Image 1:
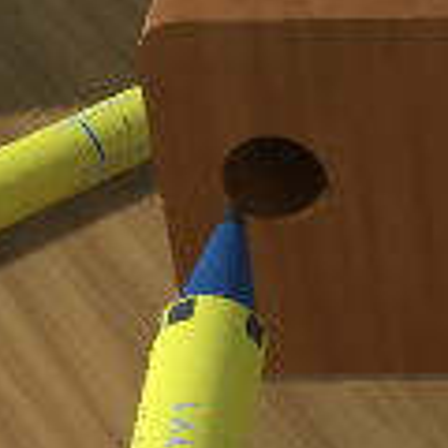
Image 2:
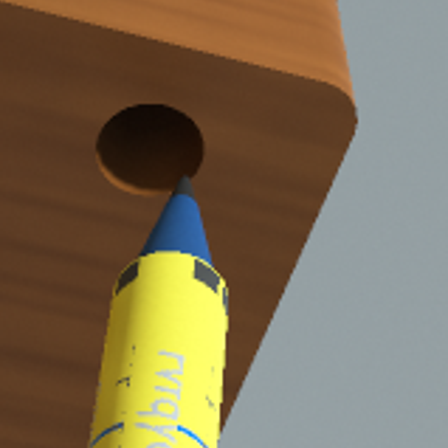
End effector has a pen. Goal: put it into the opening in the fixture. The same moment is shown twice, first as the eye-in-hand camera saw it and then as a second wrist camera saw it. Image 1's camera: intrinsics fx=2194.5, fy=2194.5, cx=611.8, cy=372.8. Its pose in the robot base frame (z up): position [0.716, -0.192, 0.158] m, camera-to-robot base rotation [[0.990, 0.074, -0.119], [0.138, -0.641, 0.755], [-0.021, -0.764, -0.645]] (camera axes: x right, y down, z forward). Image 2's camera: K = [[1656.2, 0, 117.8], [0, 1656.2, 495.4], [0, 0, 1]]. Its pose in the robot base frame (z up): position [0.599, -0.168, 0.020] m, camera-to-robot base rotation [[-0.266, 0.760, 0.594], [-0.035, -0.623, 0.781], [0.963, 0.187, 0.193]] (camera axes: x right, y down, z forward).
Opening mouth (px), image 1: (274, 180)
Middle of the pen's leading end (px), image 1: (237, 202)
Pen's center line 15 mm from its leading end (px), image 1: (214, 323)
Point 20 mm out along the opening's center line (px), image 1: (245, 320)
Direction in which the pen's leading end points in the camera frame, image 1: [0.01, -0.72, 0.70]
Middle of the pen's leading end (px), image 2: (184, 180)
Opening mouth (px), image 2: (149, 150)
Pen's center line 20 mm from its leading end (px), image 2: (167, 329)
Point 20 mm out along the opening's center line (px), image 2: (153, 296)
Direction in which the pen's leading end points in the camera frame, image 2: [0.10, -0.69, 0.71]
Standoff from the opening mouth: 6.5 mm
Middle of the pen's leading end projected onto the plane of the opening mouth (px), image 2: (182, 136)
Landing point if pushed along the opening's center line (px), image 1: (247, 158)

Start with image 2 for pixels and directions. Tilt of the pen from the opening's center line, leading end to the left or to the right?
Right

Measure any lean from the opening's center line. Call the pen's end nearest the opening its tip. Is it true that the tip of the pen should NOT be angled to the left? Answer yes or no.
no

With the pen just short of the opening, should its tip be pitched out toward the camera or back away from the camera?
Out toward the camera

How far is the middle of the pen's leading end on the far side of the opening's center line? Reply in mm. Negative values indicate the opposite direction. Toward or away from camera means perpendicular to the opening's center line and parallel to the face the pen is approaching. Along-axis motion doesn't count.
-1.3

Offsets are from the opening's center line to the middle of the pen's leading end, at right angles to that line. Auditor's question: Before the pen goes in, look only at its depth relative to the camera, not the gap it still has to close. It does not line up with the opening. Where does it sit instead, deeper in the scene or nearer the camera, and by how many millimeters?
Nearer the camera, 1.3 mm

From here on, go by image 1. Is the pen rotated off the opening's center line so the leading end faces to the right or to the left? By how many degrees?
1.5° left

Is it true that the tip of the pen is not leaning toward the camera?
No

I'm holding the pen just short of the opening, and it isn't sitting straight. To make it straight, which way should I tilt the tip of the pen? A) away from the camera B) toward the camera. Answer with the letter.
A
